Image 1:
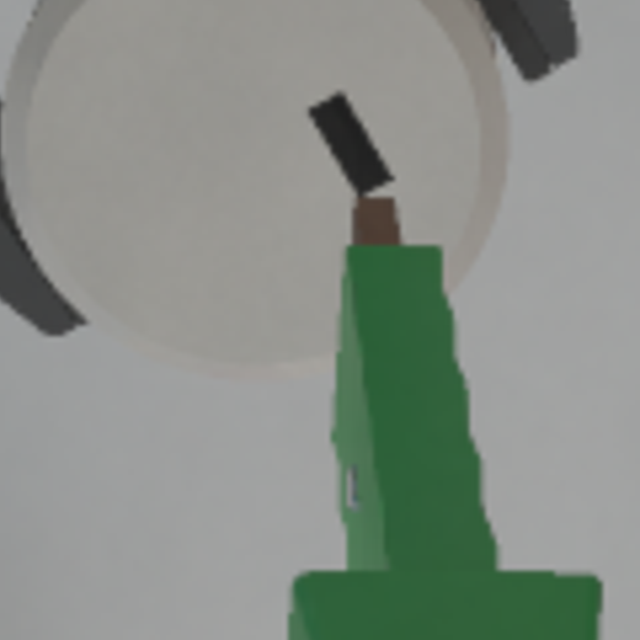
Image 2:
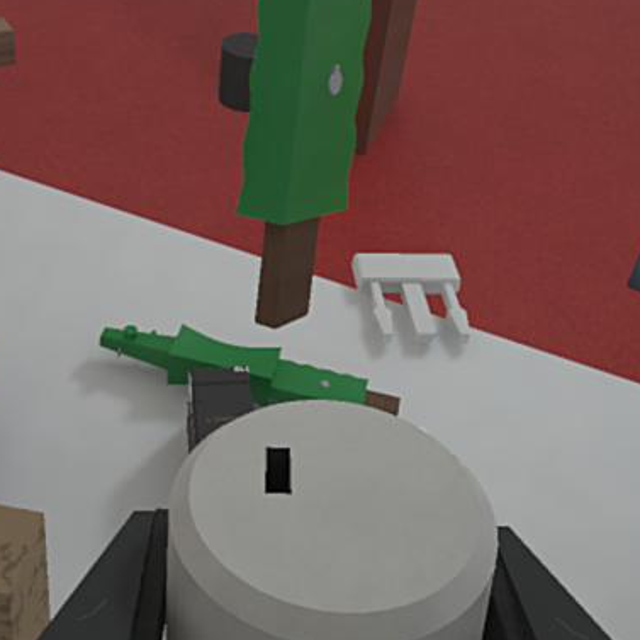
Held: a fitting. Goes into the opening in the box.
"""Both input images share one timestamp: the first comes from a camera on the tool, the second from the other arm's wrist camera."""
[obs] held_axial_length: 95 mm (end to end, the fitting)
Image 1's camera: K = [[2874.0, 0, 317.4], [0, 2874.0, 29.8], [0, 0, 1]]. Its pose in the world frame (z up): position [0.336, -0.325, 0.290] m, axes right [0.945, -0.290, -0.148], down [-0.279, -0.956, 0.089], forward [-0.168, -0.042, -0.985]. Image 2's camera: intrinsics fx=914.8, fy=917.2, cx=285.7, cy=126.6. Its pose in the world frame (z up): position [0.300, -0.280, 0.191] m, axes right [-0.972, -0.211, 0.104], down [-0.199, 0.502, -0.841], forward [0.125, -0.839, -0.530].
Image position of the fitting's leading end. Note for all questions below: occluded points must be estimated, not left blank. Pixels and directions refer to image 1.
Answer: (370, 241)
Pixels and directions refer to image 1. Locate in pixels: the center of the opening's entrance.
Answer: (350, 144)
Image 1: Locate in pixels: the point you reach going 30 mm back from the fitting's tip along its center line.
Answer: (419, 574)
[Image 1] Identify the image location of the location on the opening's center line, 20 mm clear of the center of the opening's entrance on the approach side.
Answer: (349, 249)
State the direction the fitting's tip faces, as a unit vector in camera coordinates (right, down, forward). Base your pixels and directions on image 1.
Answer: [-0.06, -0.47, 0.88]
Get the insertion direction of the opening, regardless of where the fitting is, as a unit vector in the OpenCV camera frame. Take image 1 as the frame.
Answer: [0.01, -0.25, 0.97]
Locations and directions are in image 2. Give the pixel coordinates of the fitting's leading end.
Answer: (281, 319)
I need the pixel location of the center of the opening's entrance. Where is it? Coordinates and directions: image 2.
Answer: (278, 469)
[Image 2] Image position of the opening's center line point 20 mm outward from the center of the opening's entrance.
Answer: (291, 296)
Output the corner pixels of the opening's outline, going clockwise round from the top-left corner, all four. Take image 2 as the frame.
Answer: (265, 446), (290, 448), (291, 494), (264, 493)
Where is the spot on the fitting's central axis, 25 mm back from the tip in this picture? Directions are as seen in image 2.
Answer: (311, 59)
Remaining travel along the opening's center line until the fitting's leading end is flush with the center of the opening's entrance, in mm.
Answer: 16.8 mm
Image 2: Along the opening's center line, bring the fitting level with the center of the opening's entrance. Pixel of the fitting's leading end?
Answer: (271, 461)
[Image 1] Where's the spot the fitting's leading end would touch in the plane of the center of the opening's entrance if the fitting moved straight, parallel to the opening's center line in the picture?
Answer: (368, 155)
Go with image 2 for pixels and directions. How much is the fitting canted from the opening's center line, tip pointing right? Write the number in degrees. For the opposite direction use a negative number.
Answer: -2
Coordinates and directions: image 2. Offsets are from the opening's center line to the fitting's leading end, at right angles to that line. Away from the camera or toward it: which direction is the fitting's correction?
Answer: Toward the camera.
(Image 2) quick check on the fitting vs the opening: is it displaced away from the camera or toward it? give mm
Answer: away from the camera, 1.1 mm
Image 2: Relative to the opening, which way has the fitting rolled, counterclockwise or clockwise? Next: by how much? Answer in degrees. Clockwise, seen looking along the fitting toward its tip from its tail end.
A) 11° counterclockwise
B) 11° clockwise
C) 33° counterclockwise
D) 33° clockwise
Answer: D
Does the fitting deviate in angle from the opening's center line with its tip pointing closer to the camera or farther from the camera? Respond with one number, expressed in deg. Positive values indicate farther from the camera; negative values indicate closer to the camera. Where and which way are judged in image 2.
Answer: -14
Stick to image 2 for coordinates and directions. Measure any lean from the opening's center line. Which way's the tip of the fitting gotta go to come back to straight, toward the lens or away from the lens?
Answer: Away
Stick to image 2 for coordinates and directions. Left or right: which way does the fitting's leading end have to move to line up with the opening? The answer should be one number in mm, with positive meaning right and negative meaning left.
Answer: 0.7
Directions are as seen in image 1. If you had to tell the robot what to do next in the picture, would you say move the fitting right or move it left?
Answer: I'd say move it left.
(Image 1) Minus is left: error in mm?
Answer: 1.2 mm
